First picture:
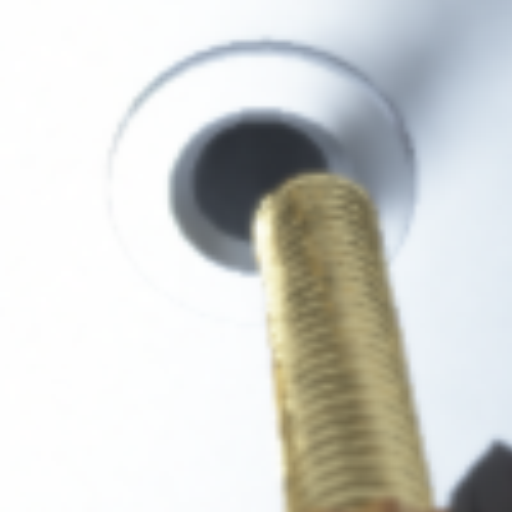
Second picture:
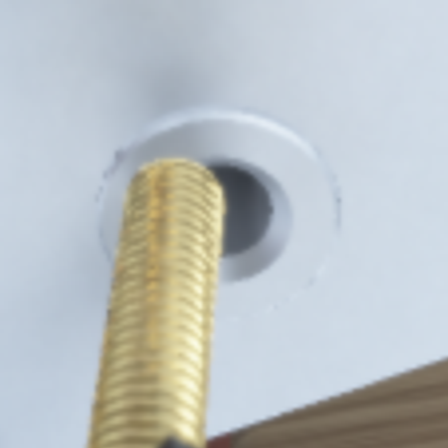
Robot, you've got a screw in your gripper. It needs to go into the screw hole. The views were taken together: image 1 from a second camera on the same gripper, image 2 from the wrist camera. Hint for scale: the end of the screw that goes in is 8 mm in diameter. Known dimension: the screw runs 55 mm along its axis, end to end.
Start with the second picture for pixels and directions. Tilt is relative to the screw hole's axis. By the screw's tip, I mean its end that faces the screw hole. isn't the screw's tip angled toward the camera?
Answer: yes
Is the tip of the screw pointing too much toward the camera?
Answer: Yes
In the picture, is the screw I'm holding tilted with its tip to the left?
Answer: No
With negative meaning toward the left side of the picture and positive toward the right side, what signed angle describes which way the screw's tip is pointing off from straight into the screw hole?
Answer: +2°
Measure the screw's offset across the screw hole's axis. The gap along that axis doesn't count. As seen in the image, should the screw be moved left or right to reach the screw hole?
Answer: Right
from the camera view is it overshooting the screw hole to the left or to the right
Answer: to the left
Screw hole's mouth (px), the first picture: (261, 193)
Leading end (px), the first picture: (318, 227)
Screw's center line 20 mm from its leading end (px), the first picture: (341, 383)
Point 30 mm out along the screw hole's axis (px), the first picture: (262, 456)
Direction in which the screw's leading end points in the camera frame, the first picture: [-0.09, -0.43, 0.90]
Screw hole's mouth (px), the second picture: (218, 221)
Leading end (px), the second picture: (174, 197)
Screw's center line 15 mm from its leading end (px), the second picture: (161, 309)
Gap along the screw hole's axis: 0.3 mm
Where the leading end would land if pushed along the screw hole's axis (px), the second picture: (174, 195)
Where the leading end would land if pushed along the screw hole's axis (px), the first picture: (318, 224)
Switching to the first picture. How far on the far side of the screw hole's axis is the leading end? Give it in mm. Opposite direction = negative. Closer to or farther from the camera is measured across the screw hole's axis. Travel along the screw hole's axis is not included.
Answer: 2.3
